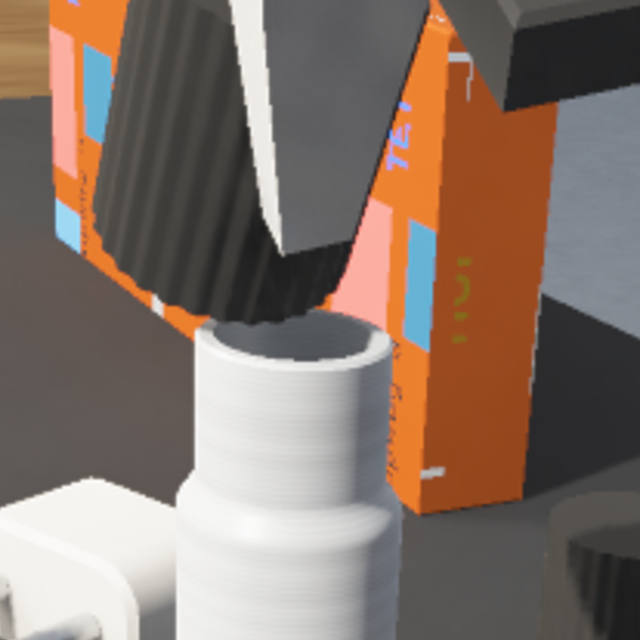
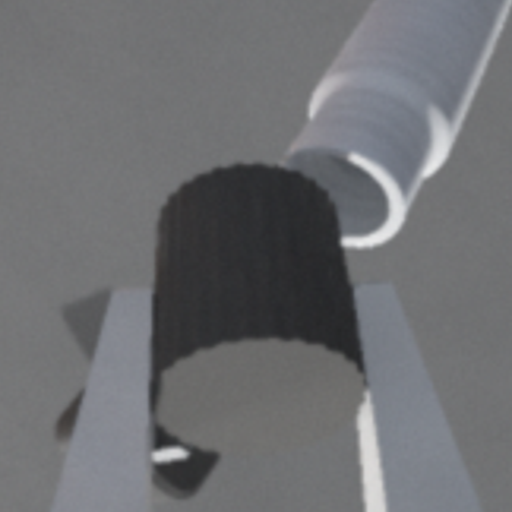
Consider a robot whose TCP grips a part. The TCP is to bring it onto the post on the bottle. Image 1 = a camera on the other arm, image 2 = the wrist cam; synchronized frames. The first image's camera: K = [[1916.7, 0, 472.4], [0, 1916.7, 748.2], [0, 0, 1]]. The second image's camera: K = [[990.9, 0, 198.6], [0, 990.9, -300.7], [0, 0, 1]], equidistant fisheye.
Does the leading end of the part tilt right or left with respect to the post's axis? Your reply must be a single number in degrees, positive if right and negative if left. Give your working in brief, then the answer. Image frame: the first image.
Leading end at [221, 232]
10 mm back along its center line: [242, 148]
If it were straight, that would be at [222, 124]
The difference has a component of 20.9 px right
At about 10.96 px/mm, that's 20.9 / 10.96 = 1.9 mm
Its rear end leans asin(1.9 / 10) = 11° that way, so its leading end points left
=> -11
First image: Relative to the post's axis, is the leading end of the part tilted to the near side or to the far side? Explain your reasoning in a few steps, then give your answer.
If it were straight, the part would be seen about 75° from end-on
It's seen about 50° from end-on
Its rear end leans 75 - 50 = 25° to the near side, so its leading end points to the far side
=> far side
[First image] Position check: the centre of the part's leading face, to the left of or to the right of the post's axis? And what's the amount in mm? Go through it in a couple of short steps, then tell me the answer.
Leading end at [221, 232], post at [294, 334]
Gap along the axis ≈ 7.2 mm
Pushed straight on, it lands at [220, 306]
Its miss has a component of 74.4 px left
Scale that way ≈ 10.52 px/mm
Offset = 74.4 / 10.52 = 7.1 mm
=> left, 7.1 mm
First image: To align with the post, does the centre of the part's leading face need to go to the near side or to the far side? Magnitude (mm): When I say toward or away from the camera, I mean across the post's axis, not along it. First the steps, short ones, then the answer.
The first image: leading end at [221, 232], post at [294, 334]
The second image: leading end at [247, 228], post at [337, 198]
Let g be the gap along the axis, d the offset away from the first image's camera, and s the offset to the right in the first image
s ≈ -7.1 mm
In the first image it looks 9.2 mm out along the axis: 0.95 g + 0.3 d + 0.01 s = 9.2
In the second image it looks -8.5 mm across the axis (right is positive): -1.0 d + 0.08 s = -8.5
Solving: g = 7.3 mm, d = 7.9 mm
=> near side, 7.9 mm
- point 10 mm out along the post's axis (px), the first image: [297, 228]
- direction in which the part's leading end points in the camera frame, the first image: [-0.29, 0.55, 0.78]
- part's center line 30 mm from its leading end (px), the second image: [258, 401]
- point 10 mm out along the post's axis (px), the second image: [309, 245]
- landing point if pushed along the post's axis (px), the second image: [269, 196]
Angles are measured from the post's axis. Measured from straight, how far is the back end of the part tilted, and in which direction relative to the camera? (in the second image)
11°, toward the camera
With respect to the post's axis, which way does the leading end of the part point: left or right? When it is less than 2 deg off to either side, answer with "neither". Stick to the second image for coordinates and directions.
left
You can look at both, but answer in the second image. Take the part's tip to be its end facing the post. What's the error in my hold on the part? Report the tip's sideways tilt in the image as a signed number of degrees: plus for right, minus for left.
-26°
